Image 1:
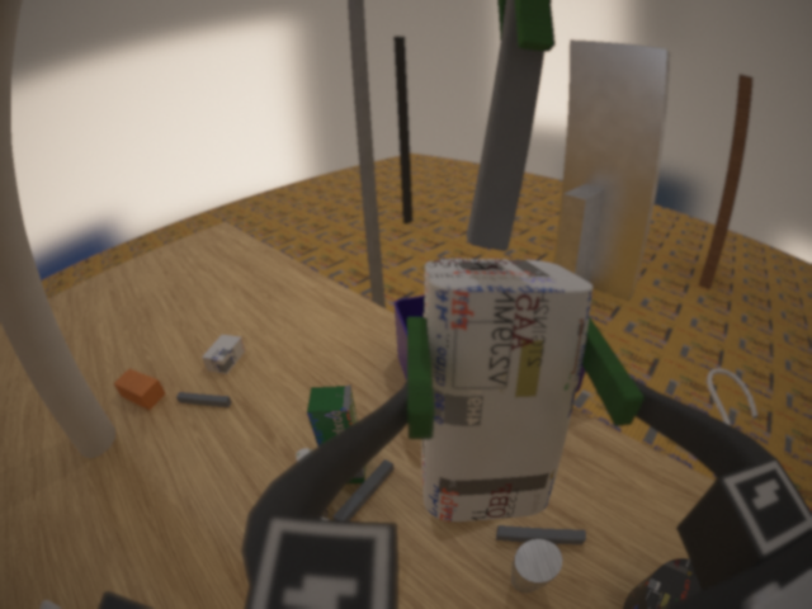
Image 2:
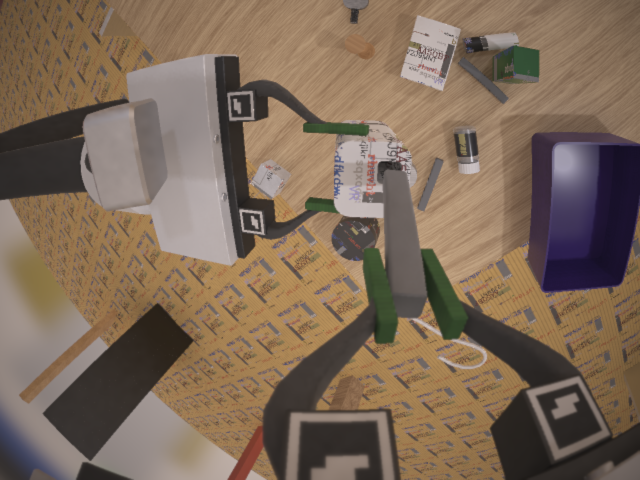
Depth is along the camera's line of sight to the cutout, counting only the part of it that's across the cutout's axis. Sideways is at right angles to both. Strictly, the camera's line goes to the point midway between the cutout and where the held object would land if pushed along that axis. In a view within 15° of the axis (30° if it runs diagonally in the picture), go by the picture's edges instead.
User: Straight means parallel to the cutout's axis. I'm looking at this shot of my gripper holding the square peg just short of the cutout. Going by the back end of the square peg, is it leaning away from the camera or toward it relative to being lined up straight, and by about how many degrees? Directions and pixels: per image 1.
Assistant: Toward the camera, 3°
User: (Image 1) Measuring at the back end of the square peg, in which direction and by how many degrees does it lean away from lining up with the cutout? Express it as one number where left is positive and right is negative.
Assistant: -10°
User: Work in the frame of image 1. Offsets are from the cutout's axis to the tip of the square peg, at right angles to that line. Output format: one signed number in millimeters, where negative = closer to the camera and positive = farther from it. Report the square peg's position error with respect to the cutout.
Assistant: 2.0
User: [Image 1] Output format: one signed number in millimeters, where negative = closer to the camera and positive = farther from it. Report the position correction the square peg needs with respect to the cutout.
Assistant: -2.0
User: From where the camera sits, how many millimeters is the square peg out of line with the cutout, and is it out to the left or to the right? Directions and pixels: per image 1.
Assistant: 1.2 mm, to the right
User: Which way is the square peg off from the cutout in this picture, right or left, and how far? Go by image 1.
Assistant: Right, 1.2 mm
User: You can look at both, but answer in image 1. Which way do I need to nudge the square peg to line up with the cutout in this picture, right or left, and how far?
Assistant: Left, 1.2 mm
